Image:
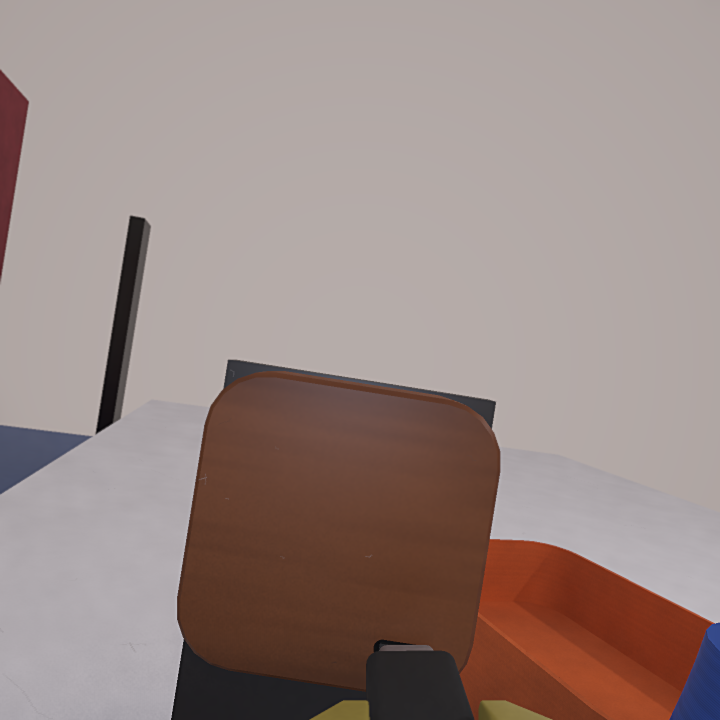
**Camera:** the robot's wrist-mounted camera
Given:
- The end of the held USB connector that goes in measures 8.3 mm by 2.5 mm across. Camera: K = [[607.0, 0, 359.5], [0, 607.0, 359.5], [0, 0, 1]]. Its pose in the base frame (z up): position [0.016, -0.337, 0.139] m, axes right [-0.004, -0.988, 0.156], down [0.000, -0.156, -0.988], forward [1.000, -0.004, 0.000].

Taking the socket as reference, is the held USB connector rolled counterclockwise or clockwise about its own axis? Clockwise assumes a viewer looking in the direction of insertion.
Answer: Counterclockwise

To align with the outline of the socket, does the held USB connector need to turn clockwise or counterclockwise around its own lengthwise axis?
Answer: Clockwise

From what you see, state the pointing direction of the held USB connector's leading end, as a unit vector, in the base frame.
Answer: [1.00, 0.00, 0.00]

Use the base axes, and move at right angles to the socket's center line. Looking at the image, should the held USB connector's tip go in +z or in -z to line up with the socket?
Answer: -z

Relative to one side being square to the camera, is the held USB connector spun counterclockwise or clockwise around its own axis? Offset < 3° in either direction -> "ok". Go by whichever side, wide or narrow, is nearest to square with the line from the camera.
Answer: Clockwise

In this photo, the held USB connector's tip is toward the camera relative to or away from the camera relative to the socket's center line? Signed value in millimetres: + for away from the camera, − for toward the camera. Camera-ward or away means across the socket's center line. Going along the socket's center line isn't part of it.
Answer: -0.6

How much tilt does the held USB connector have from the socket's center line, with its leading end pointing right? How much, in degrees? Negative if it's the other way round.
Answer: 0

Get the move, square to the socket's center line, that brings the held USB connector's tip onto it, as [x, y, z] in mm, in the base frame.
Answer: [0.0, 0.5, -0.8]

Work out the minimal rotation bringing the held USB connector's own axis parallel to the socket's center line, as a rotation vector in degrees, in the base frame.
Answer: [0, 0, 0]
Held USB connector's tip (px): (406, 652)
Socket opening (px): (401, 651)
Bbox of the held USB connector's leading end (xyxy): [378, 644, 433, 661]
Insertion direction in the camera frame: [0.00, 0.00, 1.00]
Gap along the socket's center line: 1.7 mm
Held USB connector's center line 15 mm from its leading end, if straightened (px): (415, 710)
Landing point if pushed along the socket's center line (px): (405, 647)
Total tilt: 0°
